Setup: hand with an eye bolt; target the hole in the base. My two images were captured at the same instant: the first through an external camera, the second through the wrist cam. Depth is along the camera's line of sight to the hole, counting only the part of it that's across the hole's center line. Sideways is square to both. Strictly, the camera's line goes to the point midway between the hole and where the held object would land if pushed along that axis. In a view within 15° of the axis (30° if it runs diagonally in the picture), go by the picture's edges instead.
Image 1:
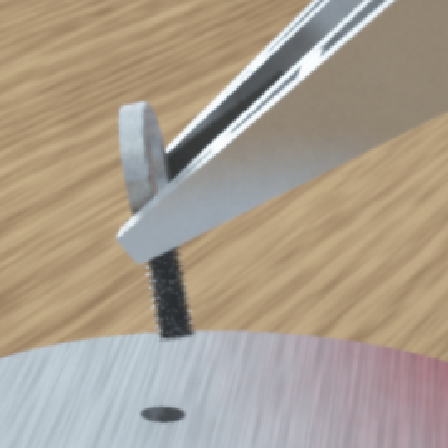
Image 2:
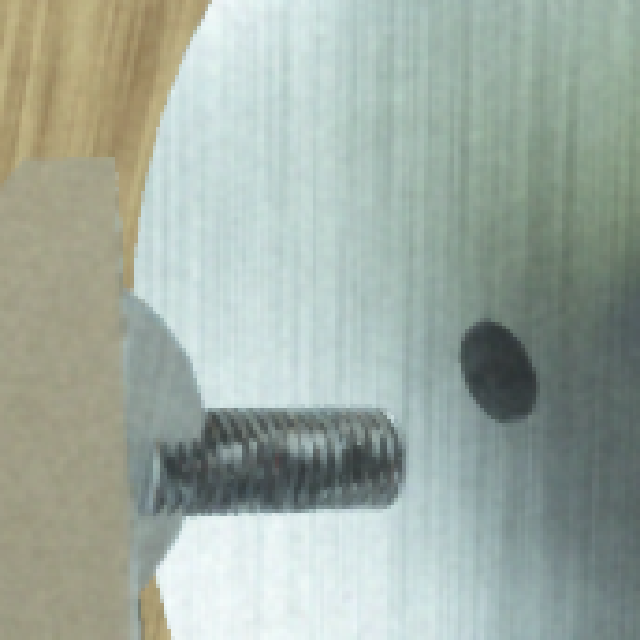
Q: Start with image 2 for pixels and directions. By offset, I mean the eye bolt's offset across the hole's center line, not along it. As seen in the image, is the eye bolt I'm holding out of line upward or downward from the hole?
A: downward
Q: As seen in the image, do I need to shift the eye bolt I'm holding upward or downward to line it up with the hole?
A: upward
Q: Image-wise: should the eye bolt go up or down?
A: Up
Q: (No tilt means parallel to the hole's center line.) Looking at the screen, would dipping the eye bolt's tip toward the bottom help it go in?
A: No
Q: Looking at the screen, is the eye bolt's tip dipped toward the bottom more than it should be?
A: Yes
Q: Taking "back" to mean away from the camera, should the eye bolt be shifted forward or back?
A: back
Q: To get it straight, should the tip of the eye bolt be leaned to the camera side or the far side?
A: Lean it 2° to the far side.
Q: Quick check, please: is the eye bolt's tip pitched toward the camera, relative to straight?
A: Yes
